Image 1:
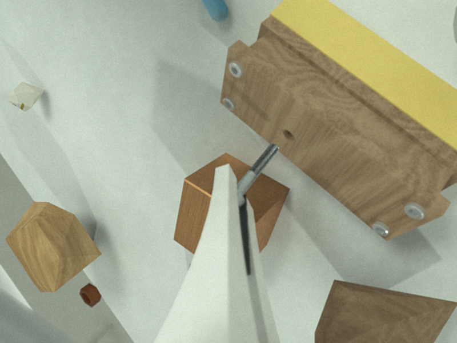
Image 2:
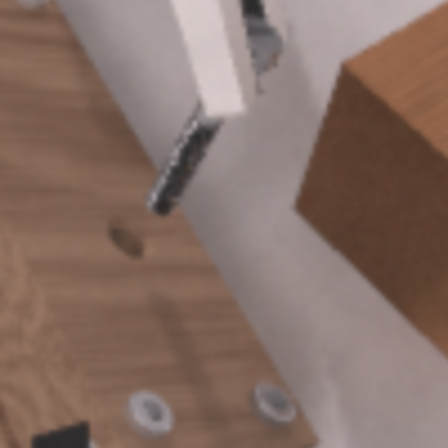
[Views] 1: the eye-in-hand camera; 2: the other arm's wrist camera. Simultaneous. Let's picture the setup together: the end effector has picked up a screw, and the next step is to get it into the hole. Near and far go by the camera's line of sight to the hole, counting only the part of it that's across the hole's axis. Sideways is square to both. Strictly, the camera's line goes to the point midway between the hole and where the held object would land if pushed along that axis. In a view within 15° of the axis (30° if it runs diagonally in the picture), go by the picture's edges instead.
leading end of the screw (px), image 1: (274, 146)
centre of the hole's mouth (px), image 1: (287, 136)
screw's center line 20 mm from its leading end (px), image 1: (244, 184)
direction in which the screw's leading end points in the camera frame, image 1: [0.58, -0.67, 0.47]
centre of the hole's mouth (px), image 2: (130, 238)
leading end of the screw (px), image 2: (158, 206)
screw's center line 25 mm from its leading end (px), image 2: (242, 56)
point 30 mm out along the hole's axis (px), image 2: (256, 79)
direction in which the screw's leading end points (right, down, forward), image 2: [-0.33, 0.75, 0.57]
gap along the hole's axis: 7.0 mm
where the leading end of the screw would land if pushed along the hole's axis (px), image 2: (130, 241)
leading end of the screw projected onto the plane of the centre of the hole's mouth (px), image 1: (286, 135)
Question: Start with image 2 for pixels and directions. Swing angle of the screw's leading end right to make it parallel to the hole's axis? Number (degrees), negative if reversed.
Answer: -8
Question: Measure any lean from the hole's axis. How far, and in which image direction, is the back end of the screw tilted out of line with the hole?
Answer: 8° to the left
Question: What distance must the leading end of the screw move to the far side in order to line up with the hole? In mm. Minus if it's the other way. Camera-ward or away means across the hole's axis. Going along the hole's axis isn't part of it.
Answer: 0.6
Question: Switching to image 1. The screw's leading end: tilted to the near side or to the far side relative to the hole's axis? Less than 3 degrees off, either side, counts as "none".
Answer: far side
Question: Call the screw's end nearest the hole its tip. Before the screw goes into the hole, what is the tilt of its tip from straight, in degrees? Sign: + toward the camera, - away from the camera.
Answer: -5°
